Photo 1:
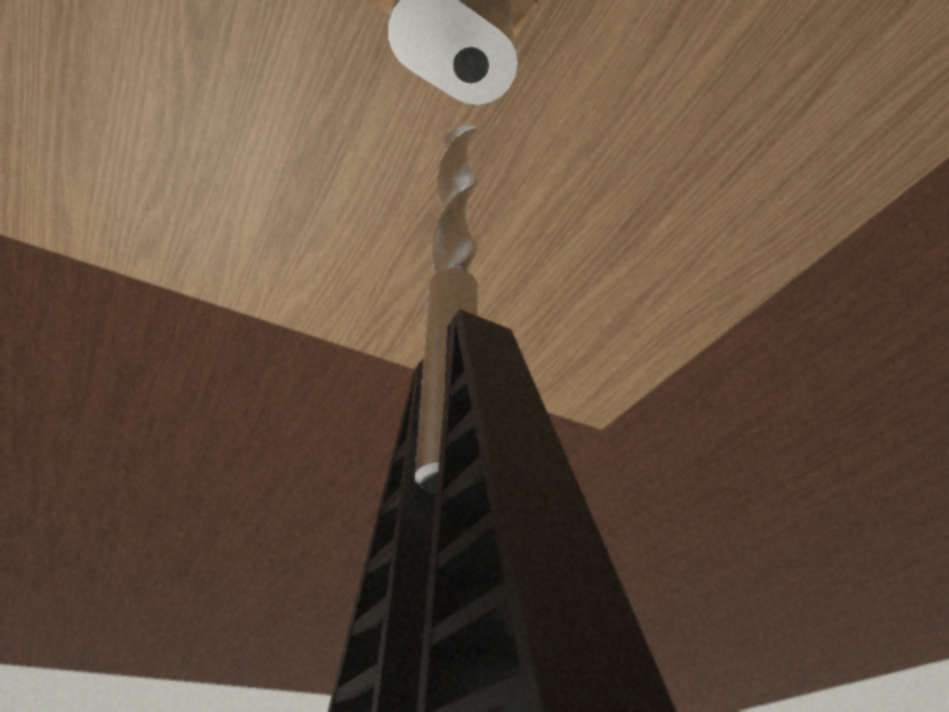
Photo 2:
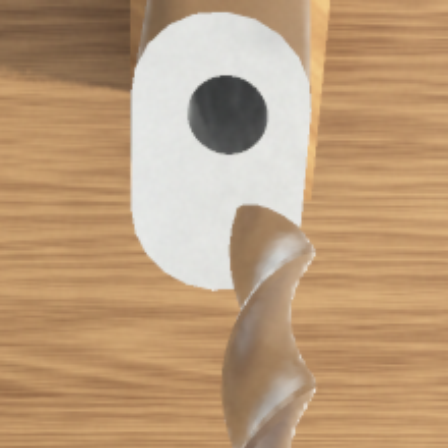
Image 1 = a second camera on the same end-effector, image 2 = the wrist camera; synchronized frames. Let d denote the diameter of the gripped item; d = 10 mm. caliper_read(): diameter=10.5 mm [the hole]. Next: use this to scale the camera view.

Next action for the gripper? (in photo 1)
Move the gripped item 3.3 mm to the right and 5.4 mm toward the viewer. Then guide it straight in.
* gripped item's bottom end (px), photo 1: [459, 135]
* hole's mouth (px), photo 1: [470, 65]
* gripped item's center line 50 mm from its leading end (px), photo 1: [454, 260]
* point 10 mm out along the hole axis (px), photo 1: [471, 82]
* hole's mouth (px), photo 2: [227, 115]
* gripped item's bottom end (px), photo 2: [273, 230]
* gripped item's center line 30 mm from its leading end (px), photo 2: [269, 387]
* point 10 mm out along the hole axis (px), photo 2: [224, 153]
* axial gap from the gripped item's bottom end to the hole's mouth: 27.8 mm
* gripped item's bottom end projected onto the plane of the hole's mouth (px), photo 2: [276, 118]
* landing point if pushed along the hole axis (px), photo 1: [459, 84]
